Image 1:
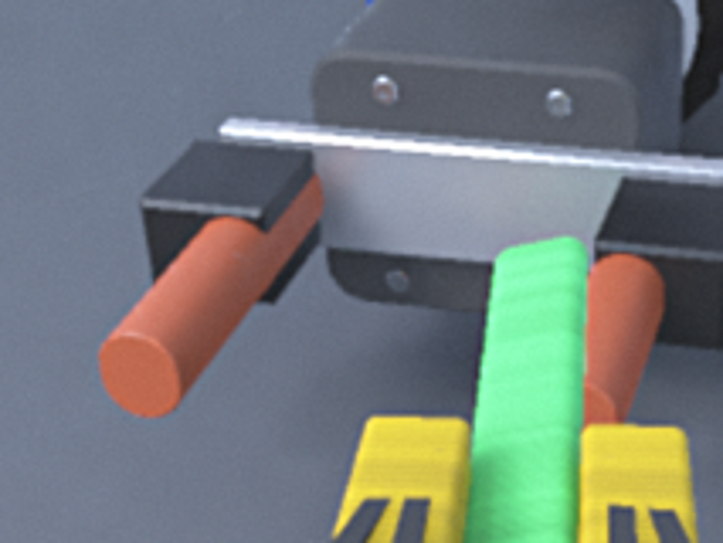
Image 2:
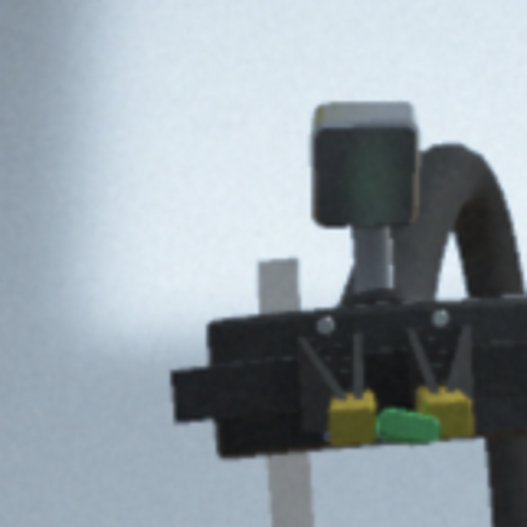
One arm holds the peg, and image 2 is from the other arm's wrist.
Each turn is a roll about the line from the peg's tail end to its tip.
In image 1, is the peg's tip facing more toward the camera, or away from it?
away
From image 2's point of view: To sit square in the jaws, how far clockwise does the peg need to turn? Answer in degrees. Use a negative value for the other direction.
-15.0
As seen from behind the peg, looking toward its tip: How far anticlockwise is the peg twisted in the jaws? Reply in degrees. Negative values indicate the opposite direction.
+15.0
